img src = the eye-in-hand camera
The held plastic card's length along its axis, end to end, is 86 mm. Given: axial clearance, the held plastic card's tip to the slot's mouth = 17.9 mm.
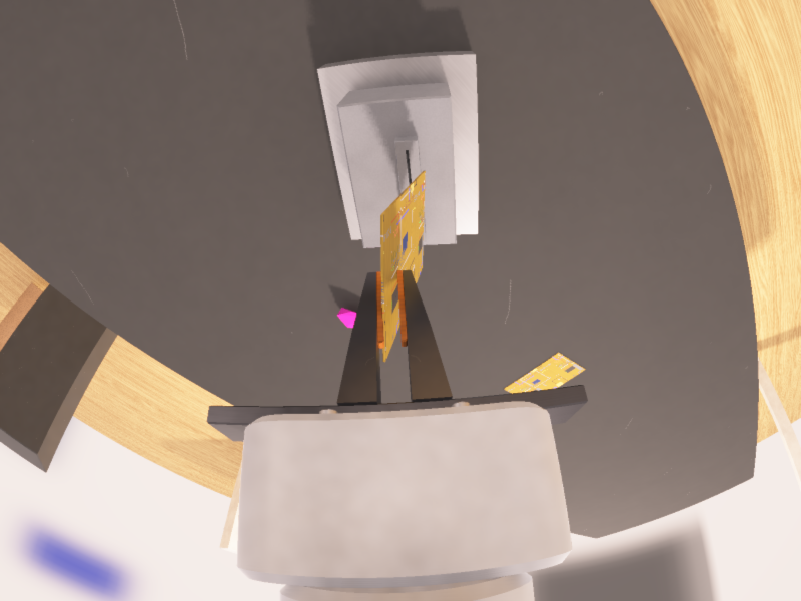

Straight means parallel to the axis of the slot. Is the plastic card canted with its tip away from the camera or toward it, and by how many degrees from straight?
Tip away from the camera, 14.3°
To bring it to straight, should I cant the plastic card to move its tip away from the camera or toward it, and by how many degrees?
Tip toward the camera, 14.3°
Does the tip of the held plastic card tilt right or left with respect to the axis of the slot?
Right
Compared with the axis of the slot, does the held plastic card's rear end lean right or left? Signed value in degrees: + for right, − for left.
-8.7
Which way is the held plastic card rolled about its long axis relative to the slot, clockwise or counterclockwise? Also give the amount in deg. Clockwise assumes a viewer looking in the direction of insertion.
4.4° clockwise
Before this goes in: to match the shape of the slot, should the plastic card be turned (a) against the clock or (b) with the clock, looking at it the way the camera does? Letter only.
a
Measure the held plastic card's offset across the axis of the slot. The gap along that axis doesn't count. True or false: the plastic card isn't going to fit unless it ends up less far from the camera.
True
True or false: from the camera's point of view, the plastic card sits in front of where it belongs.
False
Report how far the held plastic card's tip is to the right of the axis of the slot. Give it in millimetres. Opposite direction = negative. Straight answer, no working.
7.0
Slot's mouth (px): [411, 195]
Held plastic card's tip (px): [423, 221]
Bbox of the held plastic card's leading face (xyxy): [420, 173, 425, 265]
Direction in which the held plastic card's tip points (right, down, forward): [0.20, -0.47, 0.86]
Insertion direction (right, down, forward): [0.05, -0.69, 0.72]
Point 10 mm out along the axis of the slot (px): [410, 204]
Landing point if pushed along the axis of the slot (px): [423, 204]
